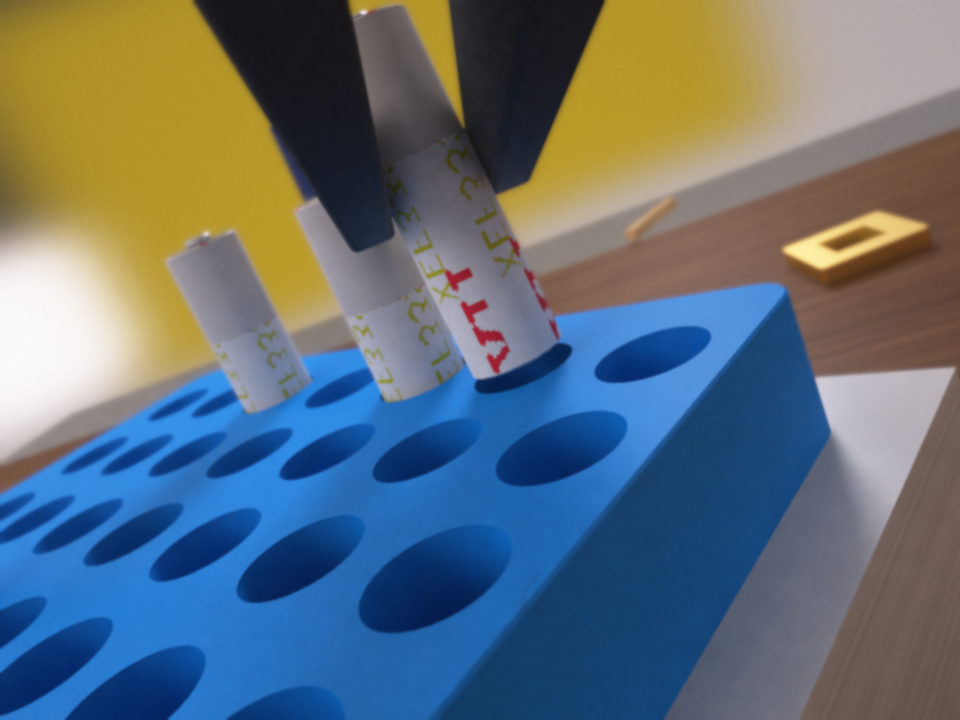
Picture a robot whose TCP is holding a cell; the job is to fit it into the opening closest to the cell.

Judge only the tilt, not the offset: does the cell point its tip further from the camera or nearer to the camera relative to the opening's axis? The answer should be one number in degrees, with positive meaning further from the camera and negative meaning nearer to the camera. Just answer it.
-5
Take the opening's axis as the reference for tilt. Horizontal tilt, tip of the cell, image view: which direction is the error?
Right
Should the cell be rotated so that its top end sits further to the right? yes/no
yes
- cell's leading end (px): (518, 356)
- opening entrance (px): (522, 367)
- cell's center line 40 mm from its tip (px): (391, 99)
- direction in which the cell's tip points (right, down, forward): [0.44, 0.88, 0.20]
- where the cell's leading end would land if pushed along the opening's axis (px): (522, 367)
